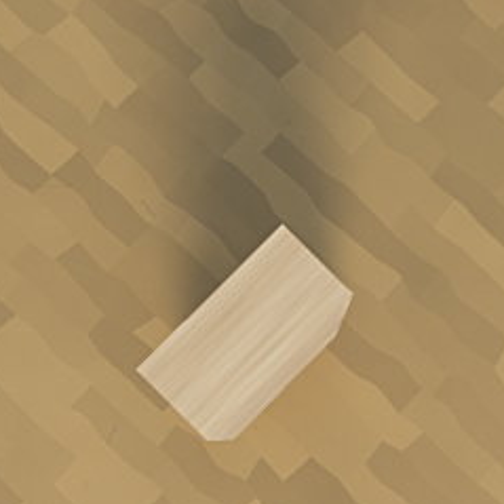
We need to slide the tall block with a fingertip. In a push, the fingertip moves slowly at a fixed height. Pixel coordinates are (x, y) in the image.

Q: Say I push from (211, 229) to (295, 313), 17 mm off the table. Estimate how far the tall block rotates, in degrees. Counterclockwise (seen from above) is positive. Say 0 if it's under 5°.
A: -40
